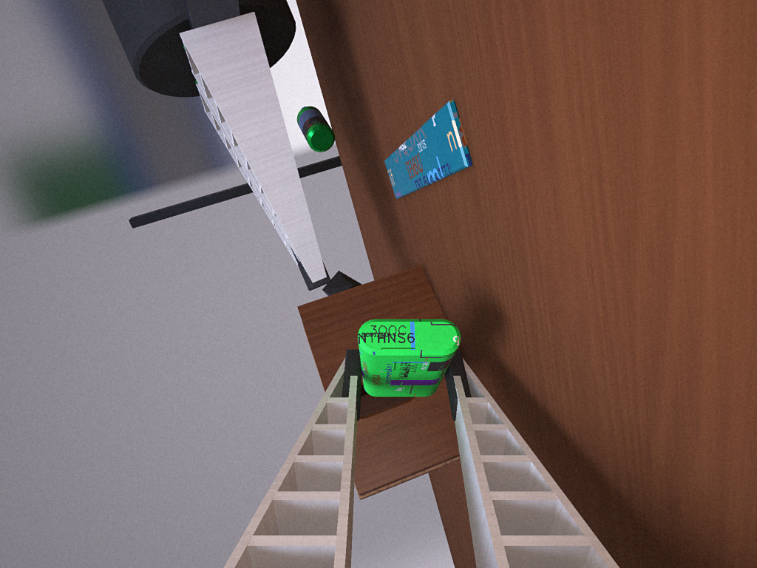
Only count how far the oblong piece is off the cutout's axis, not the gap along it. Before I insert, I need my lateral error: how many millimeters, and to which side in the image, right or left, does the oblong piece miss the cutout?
6.8 mm, right
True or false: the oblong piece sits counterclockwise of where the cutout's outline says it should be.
False.
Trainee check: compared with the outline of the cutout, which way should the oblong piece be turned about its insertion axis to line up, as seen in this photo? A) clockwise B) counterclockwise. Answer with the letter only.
B
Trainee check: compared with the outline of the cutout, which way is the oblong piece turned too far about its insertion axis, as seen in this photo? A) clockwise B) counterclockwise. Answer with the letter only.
A
